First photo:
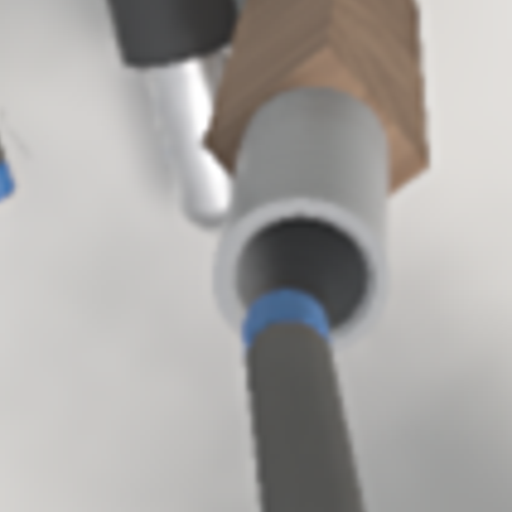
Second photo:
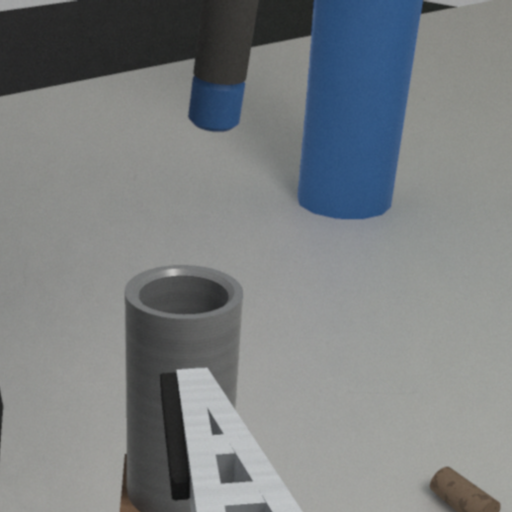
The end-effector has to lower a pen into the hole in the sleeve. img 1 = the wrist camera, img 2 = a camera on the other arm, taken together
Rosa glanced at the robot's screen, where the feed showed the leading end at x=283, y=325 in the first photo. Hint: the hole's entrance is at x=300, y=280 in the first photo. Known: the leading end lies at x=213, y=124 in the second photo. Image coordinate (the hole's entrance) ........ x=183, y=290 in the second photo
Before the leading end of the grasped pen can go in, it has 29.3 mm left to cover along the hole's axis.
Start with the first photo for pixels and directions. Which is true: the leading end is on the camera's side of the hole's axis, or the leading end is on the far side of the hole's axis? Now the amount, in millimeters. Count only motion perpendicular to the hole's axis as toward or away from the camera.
7.5 mm to the camera's side
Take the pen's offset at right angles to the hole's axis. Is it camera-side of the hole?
Yes.
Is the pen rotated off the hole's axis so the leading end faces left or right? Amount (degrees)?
7 deg left
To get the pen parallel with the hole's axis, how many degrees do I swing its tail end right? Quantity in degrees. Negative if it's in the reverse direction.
-7
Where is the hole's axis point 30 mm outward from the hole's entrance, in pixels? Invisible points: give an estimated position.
x=288, y=391
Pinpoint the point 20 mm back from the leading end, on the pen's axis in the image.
x=297, y=412
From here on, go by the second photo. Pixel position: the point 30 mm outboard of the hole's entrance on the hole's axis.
x=187, y=130
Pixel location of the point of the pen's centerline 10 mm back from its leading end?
x=220, y=66
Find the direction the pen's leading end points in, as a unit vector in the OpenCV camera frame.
[-0.08, 0.80, 0.60]
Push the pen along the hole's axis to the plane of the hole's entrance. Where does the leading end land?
x=206, y=276
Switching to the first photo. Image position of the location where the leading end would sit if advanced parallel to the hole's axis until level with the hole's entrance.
x=296, y=224
